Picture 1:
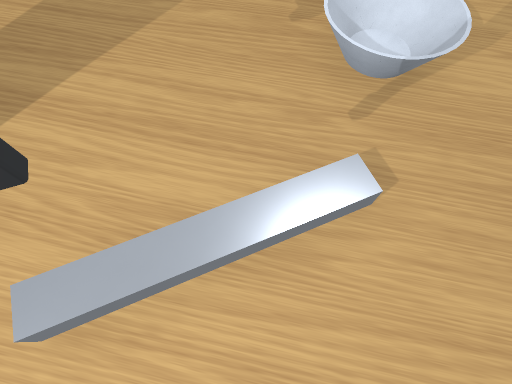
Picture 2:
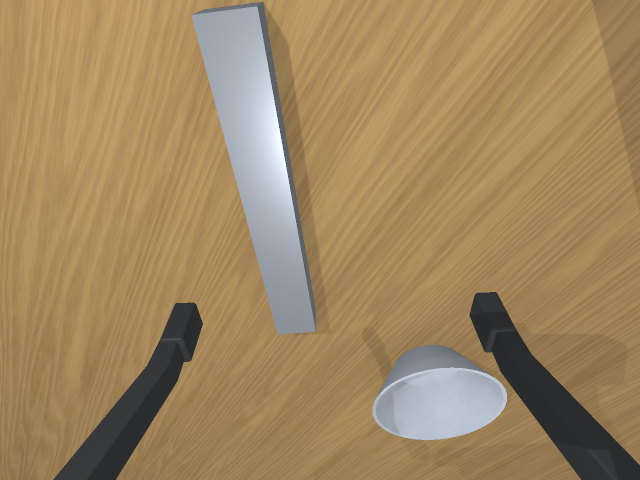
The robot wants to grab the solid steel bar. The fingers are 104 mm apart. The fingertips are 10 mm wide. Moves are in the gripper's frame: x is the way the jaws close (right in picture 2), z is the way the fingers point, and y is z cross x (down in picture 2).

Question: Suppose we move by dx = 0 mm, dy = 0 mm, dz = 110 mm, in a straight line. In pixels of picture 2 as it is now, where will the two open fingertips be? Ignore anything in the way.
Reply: (244, 179) and (414, 172)

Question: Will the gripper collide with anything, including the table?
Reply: No
